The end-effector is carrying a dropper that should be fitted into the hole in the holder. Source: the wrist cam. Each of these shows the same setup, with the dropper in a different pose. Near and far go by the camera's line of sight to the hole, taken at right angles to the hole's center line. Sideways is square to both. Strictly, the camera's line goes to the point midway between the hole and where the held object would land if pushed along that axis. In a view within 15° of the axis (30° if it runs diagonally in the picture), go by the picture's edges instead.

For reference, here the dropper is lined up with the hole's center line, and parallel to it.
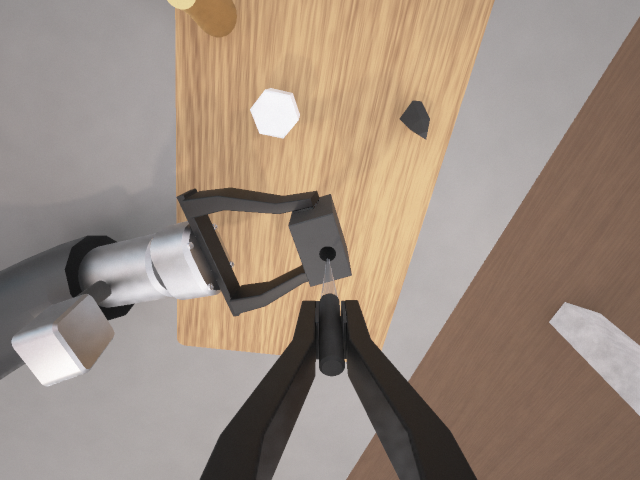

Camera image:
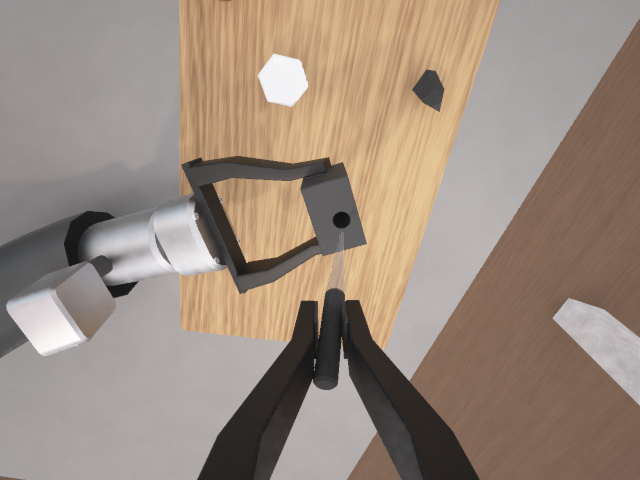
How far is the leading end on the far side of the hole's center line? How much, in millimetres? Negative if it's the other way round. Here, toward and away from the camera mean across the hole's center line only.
4.1
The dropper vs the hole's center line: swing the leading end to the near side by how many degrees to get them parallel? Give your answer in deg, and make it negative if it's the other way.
-17
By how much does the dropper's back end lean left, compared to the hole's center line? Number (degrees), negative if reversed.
10
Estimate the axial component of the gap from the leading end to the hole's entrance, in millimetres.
8.3

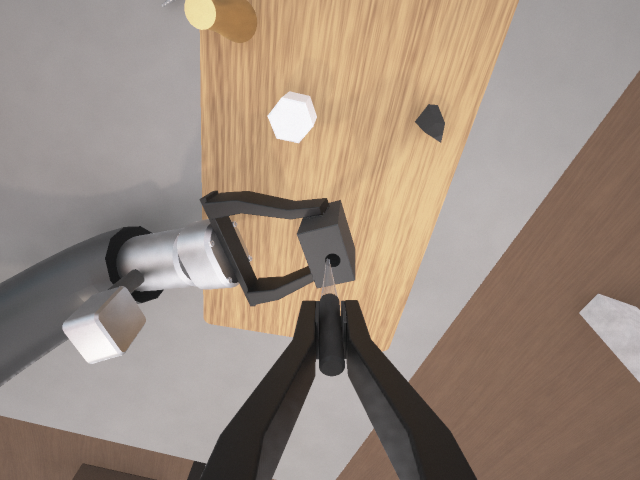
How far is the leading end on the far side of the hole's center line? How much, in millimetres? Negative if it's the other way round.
-11.6
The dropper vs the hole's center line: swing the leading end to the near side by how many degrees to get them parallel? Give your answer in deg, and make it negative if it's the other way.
5
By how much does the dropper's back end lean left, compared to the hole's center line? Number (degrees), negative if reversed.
-5
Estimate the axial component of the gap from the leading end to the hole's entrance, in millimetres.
20.6

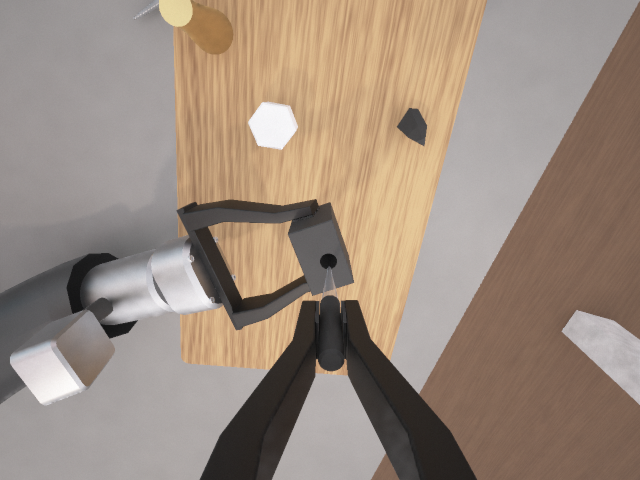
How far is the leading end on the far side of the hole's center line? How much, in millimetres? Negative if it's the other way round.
2.2
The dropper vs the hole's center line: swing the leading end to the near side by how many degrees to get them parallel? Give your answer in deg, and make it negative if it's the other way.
2
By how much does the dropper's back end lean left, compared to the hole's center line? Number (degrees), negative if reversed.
0
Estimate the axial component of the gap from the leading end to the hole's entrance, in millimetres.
4.4

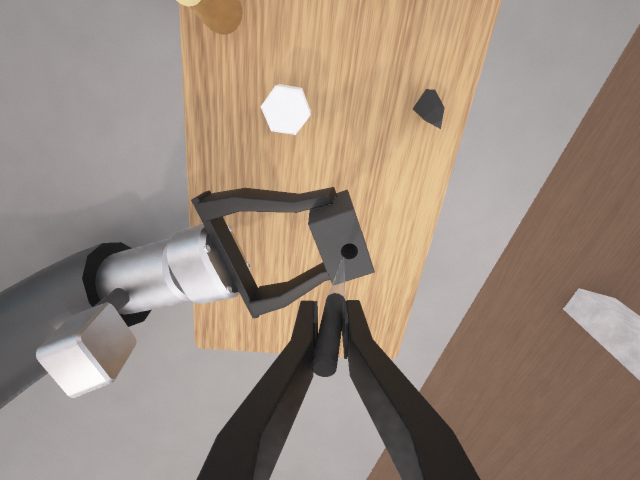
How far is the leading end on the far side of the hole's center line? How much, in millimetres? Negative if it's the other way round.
1.8
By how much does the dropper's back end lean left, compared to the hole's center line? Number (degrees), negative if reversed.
8
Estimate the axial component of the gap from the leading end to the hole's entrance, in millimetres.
4.1

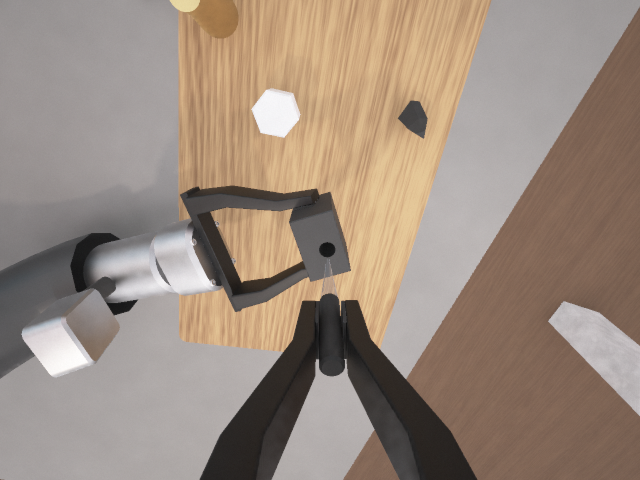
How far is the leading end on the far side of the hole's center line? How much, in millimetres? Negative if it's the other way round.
0.0
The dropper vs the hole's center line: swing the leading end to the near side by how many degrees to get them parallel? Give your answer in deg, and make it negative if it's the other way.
0
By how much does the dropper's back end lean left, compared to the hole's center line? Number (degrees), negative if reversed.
0
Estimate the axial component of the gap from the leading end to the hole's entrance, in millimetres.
14.3

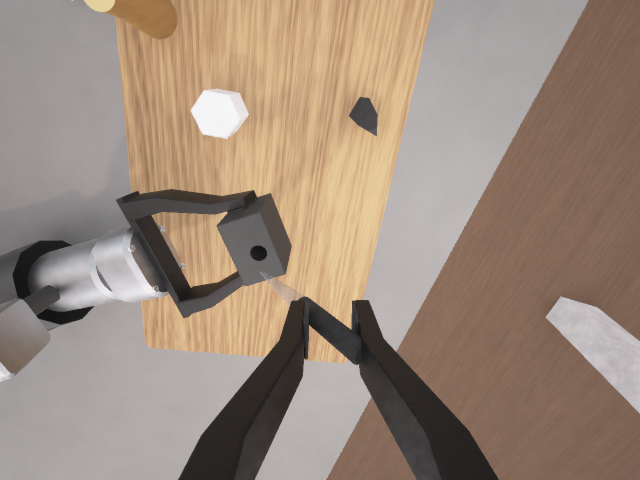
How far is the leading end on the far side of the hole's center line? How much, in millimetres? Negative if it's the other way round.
1.2
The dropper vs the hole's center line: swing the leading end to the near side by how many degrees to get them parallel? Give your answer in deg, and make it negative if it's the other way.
17
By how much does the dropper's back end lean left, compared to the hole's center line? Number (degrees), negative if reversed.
-30
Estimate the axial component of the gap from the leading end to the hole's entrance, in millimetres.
18.2

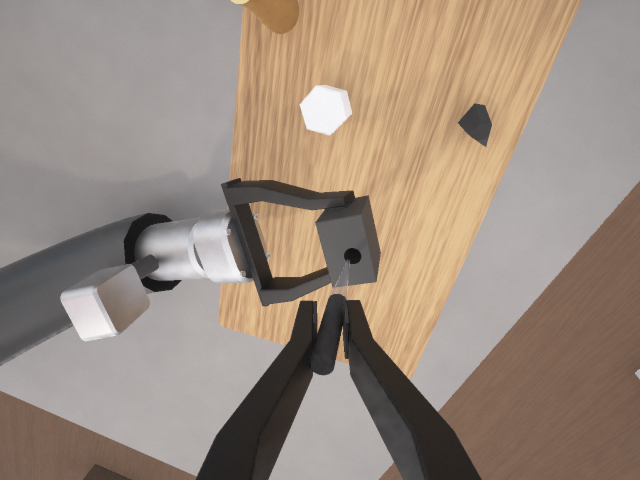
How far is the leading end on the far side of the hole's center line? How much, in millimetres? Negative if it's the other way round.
2.9
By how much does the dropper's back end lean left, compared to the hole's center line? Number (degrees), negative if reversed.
-2
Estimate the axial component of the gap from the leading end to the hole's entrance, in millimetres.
1.8
